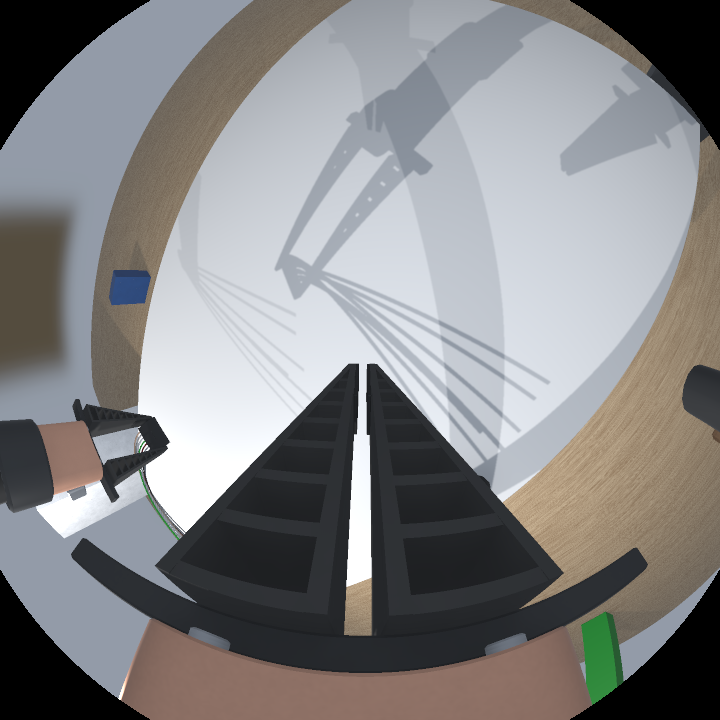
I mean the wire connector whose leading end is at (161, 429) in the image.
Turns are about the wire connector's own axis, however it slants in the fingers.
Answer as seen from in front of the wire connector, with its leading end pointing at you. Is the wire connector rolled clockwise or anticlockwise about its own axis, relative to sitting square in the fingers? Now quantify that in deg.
anticlockwise, 9°
